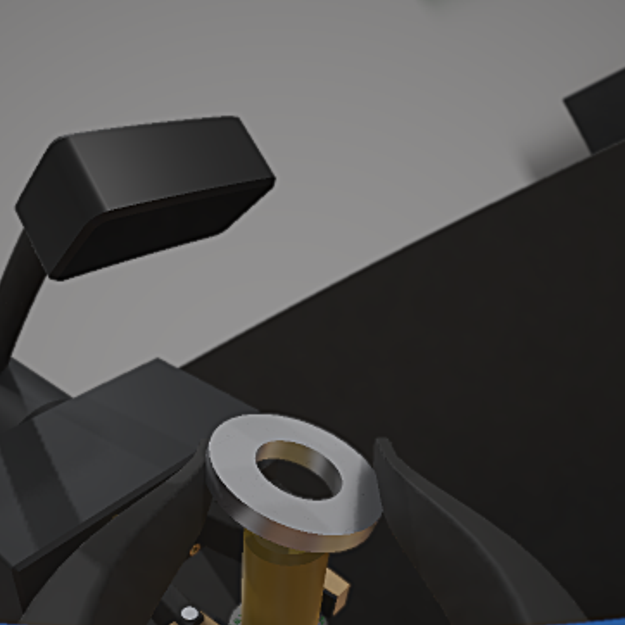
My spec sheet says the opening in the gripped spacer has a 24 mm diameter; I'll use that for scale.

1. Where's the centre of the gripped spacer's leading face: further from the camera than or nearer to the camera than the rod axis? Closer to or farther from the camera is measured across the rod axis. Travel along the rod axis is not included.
Further

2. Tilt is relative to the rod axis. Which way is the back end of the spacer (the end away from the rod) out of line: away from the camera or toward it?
Away from the camera

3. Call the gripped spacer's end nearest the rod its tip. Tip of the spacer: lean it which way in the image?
Right

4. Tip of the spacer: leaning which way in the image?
Left
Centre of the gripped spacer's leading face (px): (291, 487)
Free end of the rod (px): (287, 529)
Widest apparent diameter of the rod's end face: 72 px
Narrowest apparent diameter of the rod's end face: 48 px
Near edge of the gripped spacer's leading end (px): (286, 548)
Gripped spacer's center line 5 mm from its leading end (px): (297, 472)
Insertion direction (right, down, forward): [-0.06, 0.83, 0.56]
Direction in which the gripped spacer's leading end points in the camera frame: [-0.33, 0.80, 0.51]
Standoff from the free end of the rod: 7 mm
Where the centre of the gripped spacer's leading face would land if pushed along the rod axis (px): (289, 506)
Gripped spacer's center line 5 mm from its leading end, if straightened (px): (292, 472)
